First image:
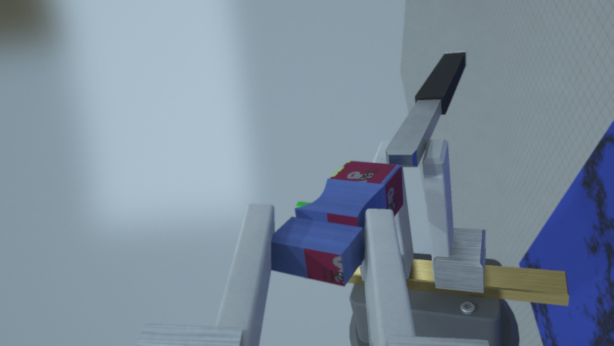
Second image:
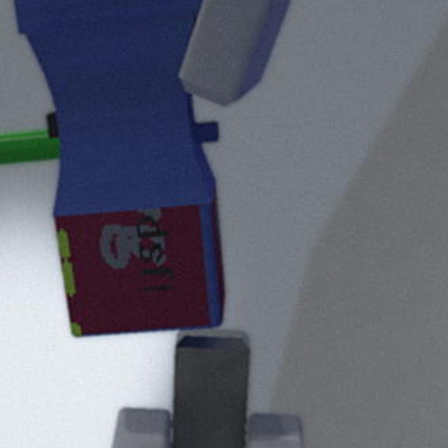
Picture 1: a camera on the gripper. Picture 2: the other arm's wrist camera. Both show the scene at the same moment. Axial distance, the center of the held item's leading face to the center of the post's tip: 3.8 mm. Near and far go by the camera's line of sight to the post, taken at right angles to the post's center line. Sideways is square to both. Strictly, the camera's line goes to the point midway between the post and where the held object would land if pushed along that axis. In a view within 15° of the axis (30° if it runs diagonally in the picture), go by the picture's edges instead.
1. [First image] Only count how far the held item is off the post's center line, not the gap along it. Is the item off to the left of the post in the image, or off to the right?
It's off to the left.
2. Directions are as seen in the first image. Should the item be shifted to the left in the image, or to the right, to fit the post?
It should be shifted to the right.
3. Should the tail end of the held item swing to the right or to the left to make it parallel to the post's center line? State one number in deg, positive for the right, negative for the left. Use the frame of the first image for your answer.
6
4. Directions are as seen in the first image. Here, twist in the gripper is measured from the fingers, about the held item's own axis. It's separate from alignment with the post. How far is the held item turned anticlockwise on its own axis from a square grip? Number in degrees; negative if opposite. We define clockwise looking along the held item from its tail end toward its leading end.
9
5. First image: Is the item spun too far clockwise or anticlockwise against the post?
clockwise
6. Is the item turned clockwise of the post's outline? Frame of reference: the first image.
Yes.
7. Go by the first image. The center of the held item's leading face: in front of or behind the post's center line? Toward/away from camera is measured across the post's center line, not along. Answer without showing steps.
behind
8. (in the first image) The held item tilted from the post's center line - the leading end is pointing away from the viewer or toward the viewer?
toward
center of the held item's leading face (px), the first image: (375, 182)
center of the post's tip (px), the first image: (400, 159)
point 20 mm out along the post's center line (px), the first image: (385, 187)
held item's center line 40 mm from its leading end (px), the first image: (314, 251)
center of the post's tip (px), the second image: (213, 332)
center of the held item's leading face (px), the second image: (151, 314)
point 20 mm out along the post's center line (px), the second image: (220, 171)
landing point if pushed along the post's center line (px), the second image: (151, 345)
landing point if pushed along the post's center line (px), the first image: (378, 177)
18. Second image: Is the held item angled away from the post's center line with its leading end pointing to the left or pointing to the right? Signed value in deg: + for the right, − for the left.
8
